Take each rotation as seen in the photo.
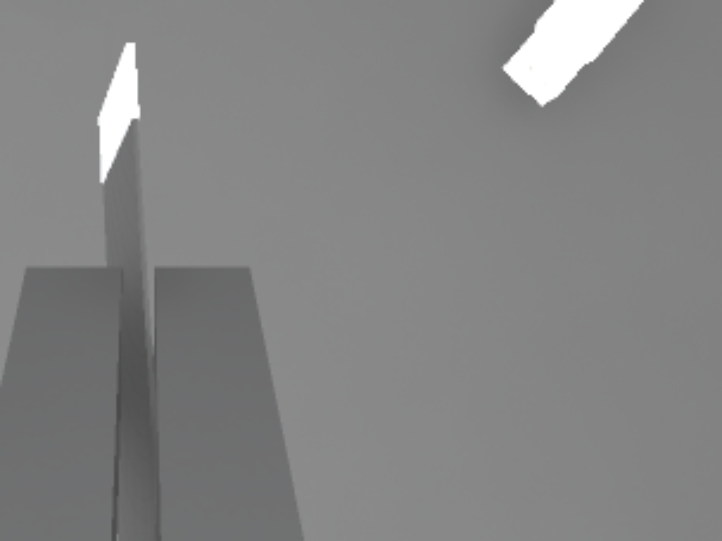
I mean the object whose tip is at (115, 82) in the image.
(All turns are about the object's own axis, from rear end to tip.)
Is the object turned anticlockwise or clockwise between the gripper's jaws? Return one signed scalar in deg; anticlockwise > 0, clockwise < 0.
-10.1
